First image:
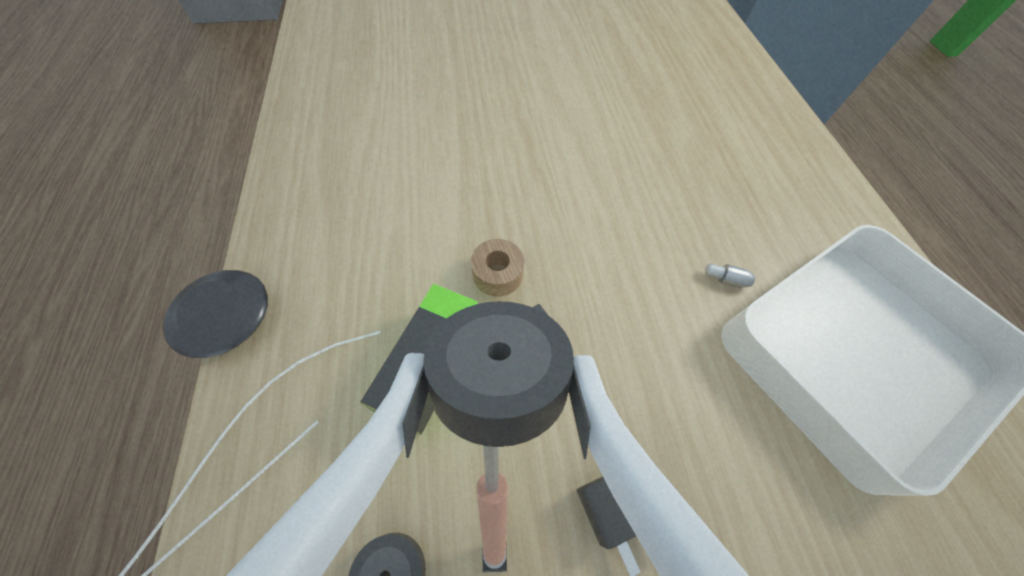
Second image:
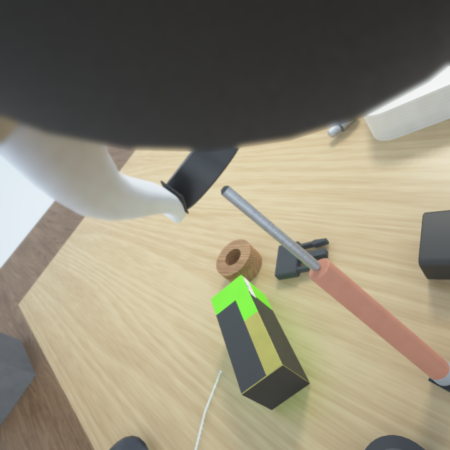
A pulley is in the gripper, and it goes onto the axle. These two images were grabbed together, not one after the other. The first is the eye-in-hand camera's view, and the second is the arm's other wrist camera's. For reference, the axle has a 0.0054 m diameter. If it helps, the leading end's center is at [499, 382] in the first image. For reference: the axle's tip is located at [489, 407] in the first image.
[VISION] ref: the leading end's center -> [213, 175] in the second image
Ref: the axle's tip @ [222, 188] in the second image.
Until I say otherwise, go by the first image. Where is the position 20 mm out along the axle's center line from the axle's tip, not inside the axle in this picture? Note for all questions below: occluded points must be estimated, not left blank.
[487, 367]

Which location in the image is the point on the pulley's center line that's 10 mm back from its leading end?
[499, 361]

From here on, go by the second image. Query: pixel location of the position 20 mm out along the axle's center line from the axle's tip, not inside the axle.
[188, 159]

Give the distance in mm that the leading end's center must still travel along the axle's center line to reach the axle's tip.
6.2 mm

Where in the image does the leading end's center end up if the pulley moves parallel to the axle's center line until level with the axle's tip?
[223, 184]

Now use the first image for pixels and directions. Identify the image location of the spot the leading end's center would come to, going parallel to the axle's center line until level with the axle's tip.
[499, 393]

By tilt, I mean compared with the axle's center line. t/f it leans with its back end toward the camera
false

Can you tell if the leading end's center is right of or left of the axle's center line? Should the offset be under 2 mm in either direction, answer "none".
Right

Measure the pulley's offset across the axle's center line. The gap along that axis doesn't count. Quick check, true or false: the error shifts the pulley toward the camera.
False

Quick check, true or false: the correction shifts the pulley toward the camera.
True

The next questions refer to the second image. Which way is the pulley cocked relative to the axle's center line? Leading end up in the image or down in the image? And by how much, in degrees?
Up, 1°
